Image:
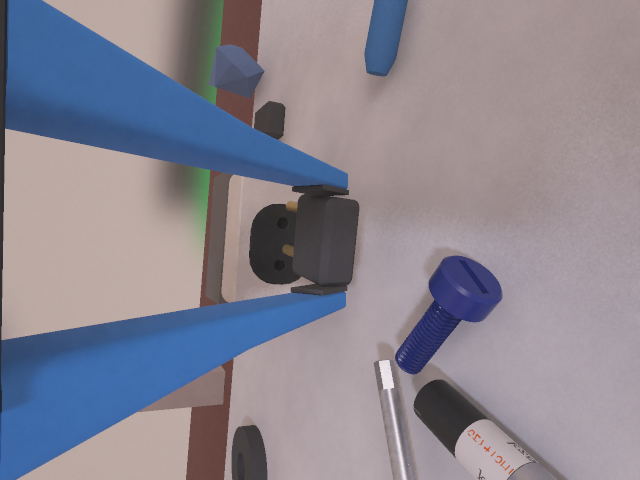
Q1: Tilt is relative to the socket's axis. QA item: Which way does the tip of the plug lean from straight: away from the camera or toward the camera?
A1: The tip leans 6° toward the camera.
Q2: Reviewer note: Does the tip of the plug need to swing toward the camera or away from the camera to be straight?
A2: The tip needs to swing 6° away from the camera.
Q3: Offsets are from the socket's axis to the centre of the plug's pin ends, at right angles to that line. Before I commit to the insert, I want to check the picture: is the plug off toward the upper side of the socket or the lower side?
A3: It's off toward the upper side in the picture.
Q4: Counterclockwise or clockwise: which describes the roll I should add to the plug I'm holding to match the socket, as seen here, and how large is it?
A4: Clockwise, 3°.
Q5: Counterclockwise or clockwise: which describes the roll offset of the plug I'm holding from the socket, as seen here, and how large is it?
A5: Counterclockwise, 3°.
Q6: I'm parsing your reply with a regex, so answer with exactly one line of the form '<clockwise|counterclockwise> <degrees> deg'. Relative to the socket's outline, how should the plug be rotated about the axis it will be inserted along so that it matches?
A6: clockwise 3 deg
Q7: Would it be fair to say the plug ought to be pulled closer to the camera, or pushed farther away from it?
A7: pulled
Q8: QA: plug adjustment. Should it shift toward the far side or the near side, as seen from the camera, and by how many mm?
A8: Near side, 1.0 mm
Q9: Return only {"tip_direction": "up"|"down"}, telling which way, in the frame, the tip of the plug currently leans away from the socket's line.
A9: {"tip_direction": "up"}
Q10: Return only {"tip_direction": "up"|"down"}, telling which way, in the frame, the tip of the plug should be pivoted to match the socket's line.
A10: {"tip_direction": "down"}
